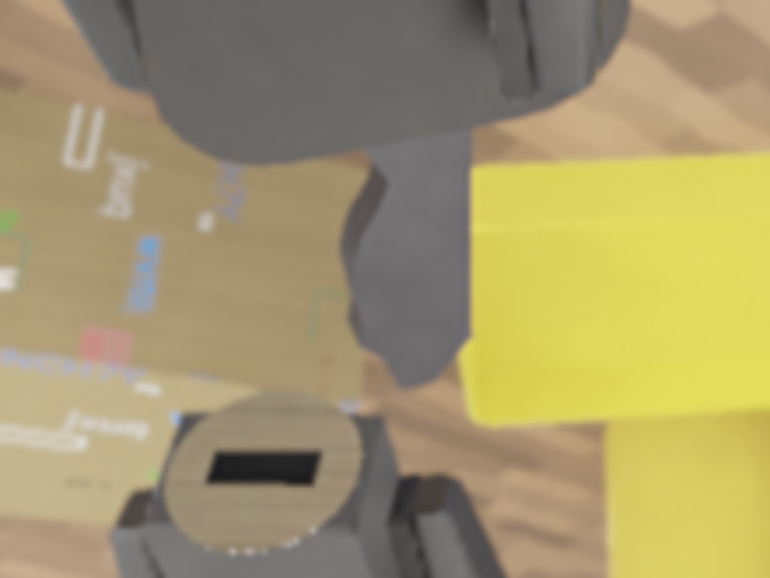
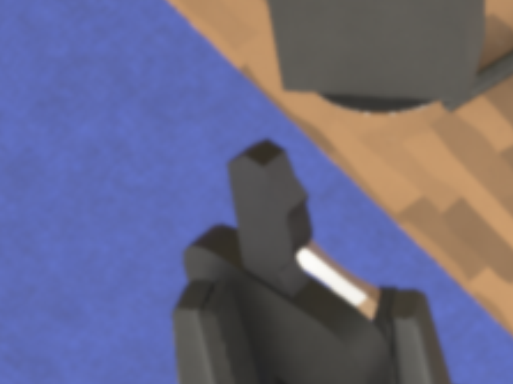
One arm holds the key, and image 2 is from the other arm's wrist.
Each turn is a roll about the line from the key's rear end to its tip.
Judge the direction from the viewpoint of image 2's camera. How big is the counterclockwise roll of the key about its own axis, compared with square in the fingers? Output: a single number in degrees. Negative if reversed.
-29
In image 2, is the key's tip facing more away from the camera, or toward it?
Toward
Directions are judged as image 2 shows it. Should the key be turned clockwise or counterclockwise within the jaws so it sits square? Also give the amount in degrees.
Counterclockwise, 29°
